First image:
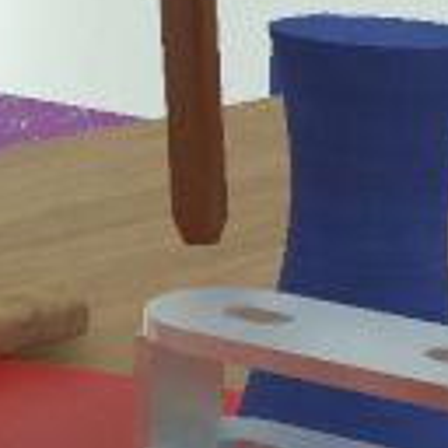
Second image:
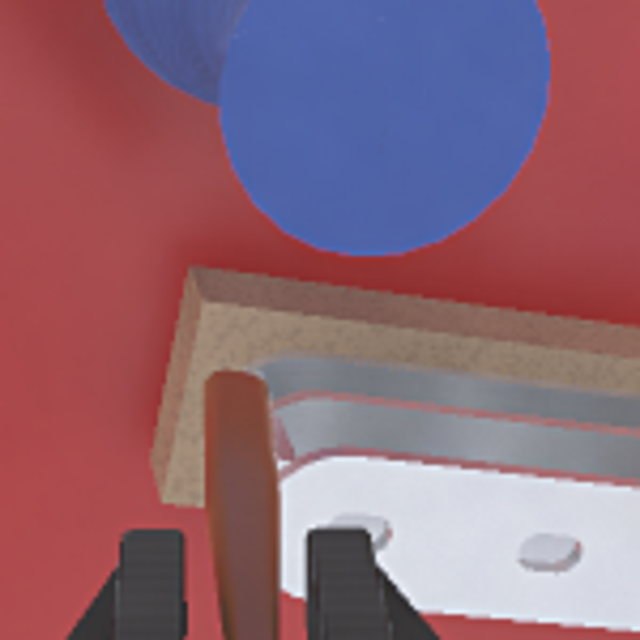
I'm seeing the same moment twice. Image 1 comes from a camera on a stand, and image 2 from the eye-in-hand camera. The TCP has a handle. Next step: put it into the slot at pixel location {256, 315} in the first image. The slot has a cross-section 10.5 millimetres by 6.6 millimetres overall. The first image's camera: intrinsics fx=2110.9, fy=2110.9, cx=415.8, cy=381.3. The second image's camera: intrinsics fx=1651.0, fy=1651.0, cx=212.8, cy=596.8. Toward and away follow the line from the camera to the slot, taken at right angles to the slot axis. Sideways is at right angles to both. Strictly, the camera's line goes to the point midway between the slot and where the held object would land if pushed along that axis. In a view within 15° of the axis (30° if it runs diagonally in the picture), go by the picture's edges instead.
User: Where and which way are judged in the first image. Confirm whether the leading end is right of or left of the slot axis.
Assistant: Left
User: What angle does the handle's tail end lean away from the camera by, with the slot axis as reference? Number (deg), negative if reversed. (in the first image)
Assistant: 10
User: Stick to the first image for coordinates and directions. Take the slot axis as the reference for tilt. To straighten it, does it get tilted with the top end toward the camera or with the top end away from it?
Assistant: Top toward
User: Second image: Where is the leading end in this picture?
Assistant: [235, 381]
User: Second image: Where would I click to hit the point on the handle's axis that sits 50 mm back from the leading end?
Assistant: [244, 521]
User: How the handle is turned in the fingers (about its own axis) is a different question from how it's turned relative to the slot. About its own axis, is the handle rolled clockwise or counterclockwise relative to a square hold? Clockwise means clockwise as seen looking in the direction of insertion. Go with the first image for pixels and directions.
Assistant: Clockwise
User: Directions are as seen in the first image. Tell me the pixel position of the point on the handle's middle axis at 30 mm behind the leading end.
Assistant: [190, 40]
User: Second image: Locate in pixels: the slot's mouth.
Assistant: [358, 533]
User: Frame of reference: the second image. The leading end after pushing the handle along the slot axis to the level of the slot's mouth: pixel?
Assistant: [233, 375]
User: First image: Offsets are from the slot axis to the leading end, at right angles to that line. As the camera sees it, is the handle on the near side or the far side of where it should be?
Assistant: the far side
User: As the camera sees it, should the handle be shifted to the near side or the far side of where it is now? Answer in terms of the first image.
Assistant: the near side
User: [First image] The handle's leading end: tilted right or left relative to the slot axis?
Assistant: Right
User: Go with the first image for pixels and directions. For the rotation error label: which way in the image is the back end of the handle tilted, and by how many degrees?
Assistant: Left, 5°
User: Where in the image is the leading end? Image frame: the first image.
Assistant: [201, 243]
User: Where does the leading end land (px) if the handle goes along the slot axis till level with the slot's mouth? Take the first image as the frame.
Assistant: [201, 256]
